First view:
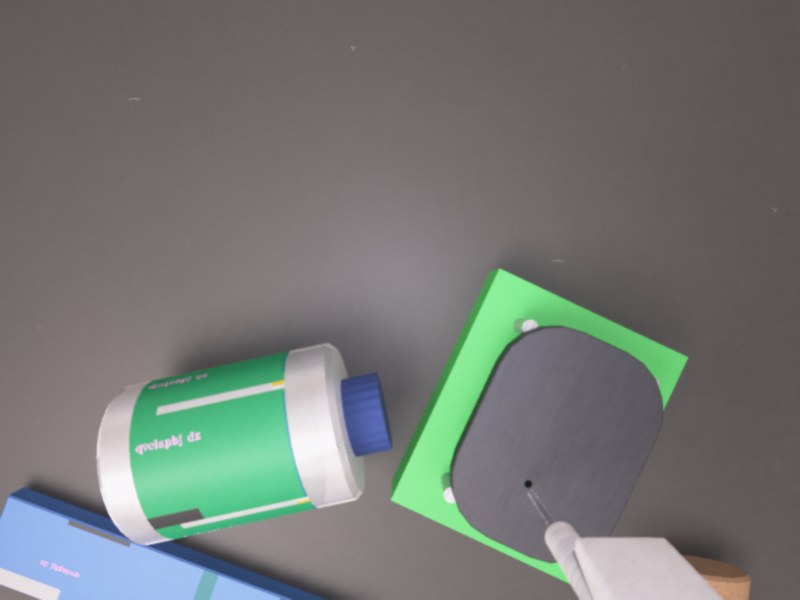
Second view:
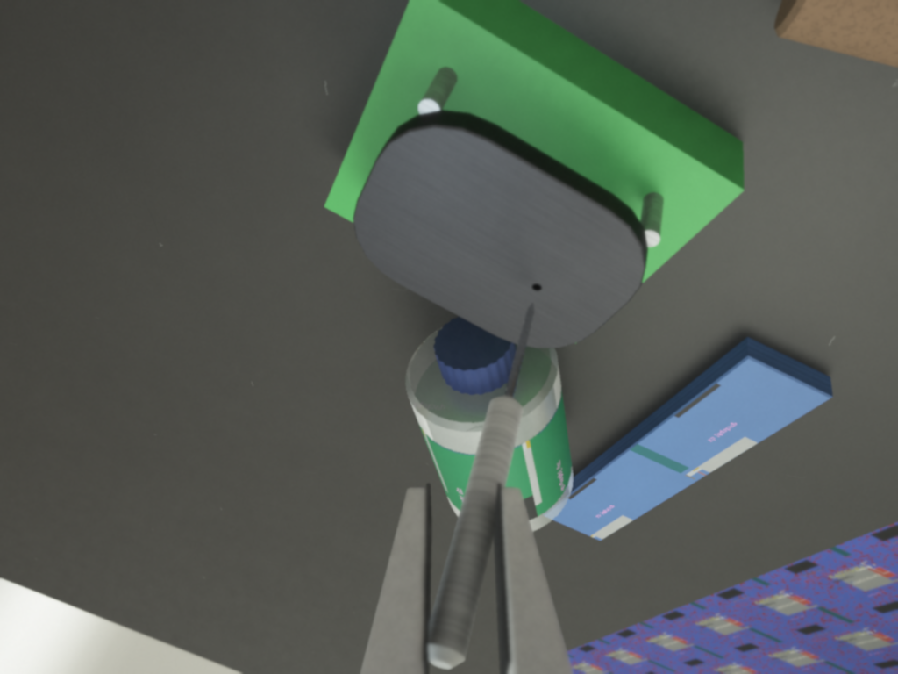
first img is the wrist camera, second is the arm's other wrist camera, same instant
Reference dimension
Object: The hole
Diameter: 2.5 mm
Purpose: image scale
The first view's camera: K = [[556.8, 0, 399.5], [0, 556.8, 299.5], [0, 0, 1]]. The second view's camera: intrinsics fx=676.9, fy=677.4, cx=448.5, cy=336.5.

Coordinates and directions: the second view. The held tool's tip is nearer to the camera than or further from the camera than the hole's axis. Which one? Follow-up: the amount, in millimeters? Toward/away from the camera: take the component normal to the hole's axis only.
1.1 mm further
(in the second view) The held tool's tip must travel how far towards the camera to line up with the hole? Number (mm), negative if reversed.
1.1
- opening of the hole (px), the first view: [528, 484]
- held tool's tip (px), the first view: [528, 488]
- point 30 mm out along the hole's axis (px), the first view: [556, 524]
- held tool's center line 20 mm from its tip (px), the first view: [546, 515]
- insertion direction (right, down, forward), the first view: [0.00, 0.00, 1.00]
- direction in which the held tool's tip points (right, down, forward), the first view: [0.00, -0.01, 1.00]
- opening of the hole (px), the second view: [536, 287]
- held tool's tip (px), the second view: [532, 302]
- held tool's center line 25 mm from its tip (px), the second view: [513, 380]
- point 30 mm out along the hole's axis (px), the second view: [512, 379]
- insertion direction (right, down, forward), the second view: [0.26, -0.73, 0.63]
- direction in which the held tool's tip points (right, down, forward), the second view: [0.26, -0.73, 0.64]
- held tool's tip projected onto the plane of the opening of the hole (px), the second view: [536, 290]
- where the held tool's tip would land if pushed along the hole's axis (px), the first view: [524, 483]
